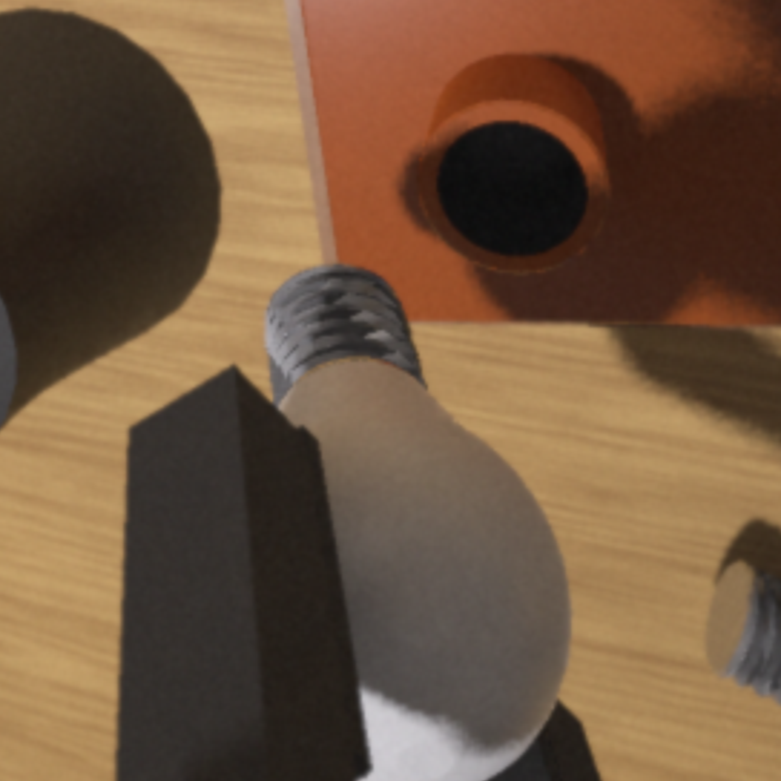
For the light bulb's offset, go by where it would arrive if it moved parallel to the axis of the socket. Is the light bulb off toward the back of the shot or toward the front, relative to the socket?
Toward the back
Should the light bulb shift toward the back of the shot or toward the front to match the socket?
Toward the front
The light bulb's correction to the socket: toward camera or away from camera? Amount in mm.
Toward camera, 11 mm.
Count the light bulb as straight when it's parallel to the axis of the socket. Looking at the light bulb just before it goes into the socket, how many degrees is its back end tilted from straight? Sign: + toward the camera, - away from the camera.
-8.5°
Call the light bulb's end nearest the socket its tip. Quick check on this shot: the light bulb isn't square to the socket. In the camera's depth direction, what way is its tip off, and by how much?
Toward the camera, 8.5°
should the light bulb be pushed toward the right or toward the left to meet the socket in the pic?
toward the right
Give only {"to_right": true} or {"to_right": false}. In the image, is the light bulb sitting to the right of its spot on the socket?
{"to_right": false}
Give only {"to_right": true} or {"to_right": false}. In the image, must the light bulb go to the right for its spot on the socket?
{"to_right": true}
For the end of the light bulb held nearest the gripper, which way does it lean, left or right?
right
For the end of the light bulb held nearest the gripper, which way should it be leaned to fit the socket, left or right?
left
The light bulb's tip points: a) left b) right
a
